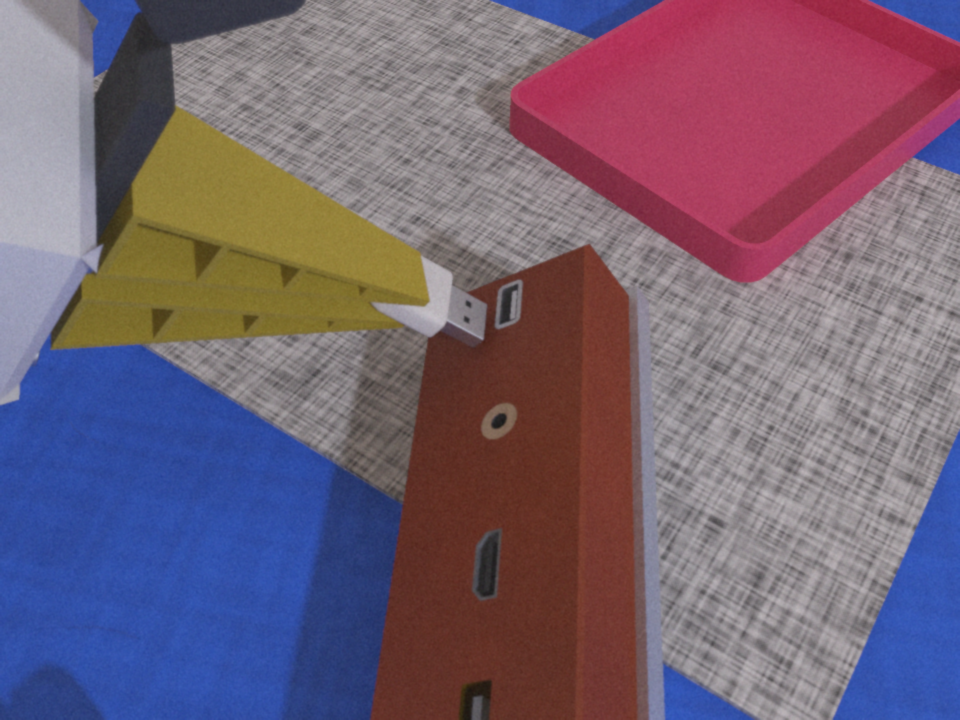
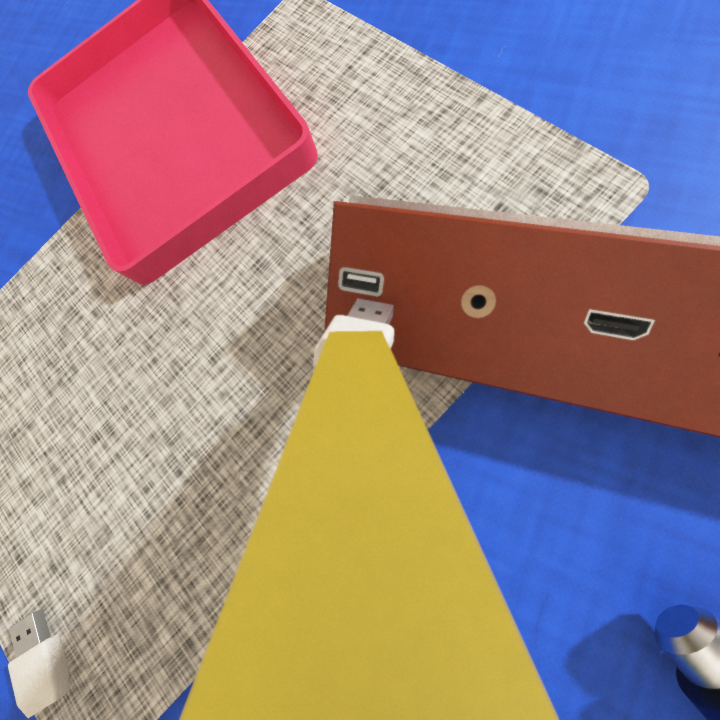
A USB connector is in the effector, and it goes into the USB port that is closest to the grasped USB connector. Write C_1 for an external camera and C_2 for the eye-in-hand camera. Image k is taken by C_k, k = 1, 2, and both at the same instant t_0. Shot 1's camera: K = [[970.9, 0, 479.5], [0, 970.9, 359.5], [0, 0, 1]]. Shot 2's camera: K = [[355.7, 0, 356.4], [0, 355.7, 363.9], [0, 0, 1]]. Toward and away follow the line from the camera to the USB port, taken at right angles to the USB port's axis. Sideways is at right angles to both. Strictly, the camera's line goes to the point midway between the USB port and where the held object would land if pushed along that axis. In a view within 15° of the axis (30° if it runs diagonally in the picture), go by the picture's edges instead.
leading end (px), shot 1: (480, 326)
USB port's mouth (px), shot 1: (508, 304)
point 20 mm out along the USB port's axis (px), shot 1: (465, 254)
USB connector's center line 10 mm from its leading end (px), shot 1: (448, 308)
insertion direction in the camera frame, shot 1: [0.55, 0.56, 0.62]
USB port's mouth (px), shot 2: (360, 281)
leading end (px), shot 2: (375, 307)
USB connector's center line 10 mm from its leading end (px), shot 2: (365, 325)
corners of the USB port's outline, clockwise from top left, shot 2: (343, 270), (380, 276), (378, 292), (341, 286)
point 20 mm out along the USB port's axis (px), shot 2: (339, 293)
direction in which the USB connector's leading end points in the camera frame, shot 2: [0.32, -0.66, 0.68]
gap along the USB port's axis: 2.0 mm
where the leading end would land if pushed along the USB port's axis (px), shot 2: (376, 305)
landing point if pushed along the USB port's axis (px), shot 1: (484, 330)
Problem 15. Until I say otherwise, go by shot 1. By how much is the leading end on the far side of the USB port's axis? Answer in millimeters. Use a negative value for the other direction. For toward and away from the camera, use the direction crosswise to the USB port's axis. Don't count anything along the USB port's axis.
-1.5
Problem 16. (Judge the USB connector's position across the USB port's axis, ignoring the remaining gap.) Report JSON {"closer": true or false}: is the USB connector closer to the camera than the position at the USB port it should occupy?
{"closer": true}
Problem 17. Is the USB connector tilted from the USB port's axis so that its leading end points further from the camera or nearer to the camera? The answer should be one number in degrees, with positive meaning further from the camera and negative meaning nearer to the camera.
-12
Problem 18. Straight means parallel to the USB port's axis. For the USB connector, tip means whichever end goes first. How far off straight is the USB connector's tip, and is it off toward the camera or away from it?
12°, toward the camera
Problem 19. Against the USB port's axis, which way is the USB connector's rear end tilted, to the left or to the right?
left
